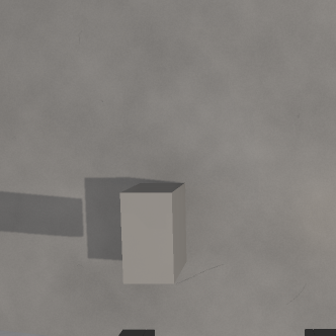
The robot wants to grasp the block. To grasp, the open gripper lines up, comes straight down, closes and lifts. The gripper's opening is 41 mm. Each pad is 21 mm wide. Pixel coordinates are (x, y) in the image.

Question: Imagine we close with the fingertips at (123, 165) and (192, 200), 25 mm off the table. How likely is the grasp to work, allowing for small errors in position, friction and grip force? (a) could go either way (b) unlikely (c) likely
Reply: a
